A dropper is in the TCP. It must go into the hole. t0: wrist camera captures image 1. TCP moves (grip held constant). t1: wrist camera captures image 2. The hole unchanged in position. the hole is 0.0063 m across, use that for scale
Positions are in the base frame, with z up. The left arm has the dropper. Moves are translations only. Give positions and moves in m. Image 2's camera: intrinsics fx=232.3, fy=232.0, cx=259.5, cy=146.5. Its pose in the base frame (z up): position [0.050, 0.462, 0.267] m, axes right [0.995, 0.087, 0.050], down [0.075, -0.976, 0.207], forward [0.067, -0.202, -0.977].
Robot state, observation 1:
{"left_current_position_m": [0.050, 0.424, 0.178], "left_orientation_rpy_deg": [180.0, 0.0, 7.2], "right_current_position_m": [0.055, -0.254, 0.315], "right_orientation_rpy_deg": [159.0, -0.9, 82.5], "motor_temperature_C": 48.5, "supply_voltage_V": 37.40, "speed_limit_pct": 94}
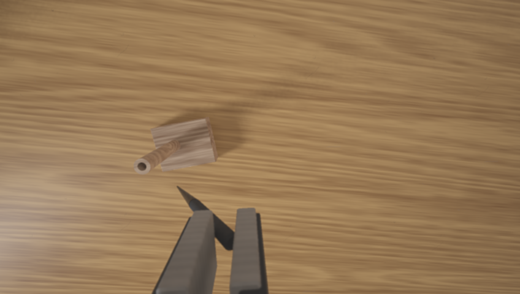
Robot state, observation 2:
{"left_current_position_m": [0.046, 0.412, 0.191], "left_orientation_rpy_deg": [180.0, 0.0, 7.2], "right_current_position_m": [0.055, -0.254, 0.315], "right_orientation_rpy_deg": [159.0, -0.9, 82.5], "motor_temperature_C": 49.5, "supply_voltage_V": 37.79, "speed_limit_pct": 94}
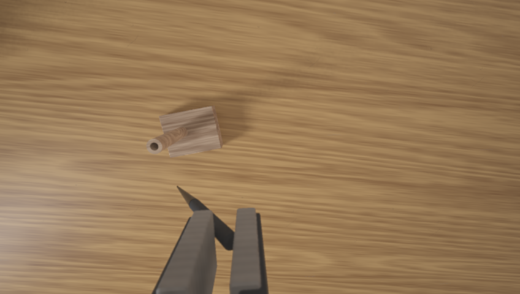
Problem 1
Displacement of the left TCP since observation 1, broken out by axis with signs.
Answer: [-0.004, -0.012, 0.013]
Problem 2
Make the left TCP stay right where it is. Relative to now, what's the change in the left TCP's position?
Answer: [0.000, 0.000, 0.000]
